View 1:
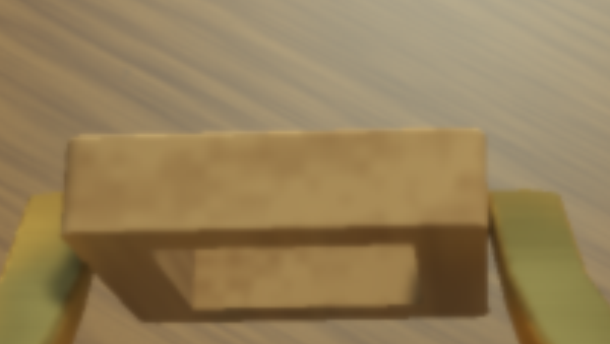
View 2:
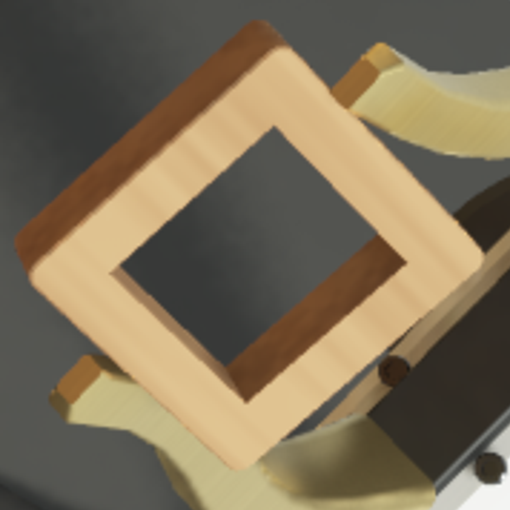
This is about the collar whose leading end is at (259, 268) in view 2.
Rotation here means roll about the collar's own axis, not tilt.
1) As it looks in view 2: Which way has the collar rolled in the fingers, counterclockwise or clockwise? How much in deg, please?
Clockwise, 6°
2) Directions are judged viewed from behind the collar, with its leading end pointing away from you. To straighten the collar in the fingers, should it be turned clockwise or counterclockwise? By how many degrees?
Clockwise, 6°
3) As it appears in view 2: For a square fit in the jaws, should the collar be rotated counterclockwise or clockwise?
Counterclockwise
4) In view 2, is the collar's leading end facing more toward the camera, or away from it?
Toward
